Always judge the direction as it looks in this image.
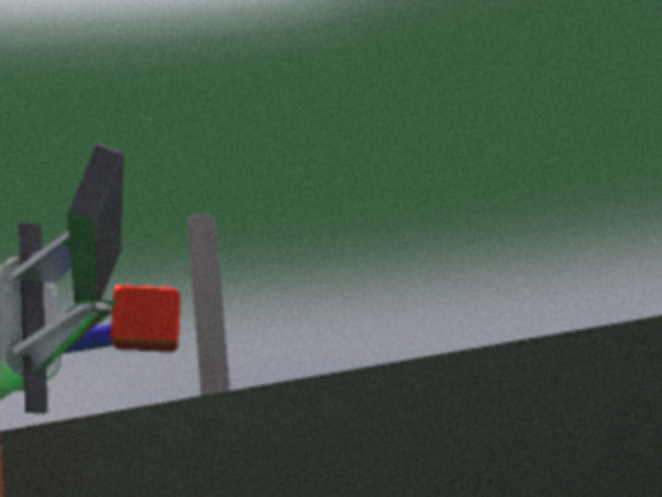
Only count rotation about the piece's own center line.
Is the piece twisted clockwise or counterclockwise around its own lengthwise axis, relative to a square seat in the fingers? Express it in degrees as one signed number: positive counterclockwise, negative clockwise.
-24
